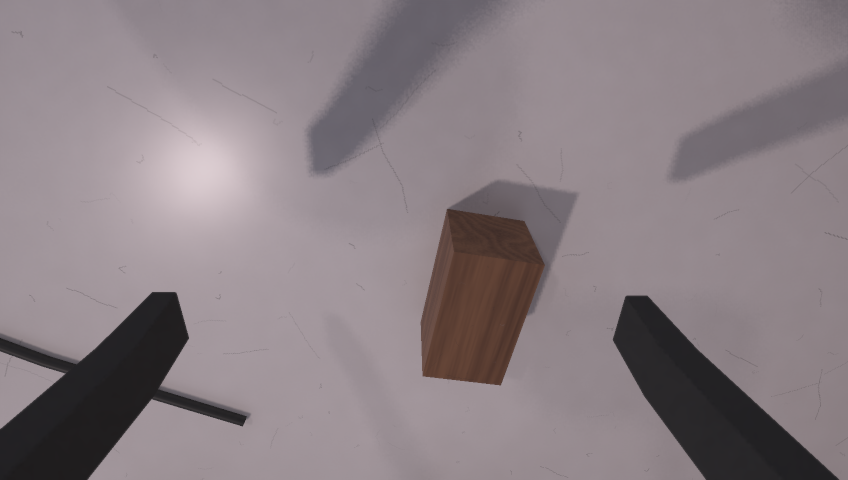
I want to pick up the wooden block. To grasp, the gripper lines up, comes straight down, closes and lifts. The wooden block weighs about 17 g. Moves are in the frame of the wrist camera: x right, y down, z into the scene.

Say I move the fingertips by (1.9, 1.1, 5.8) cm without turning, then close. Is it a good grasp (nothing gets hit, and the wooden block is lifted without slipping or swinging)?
Yes.

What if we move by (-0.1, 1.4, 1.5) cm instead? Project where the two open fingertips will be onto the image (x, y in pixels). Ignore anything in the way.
(211, 364) and (590, 365)

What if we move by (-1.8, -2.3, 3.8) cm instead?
(187, 215) and (504, 219)

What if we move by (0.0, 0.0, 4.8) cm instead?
(261, 290) and (557, 292)

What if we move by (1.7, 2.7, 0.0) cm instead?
(262, 446) and (695, 444)

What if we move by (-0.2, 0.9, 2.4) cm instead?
(223, 337) and (574, 339)

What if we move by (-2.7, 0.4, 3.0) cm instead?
(140, 311) and (478, 313)

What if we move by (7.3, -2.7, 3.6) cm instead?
(503, 200) and (816, 205)
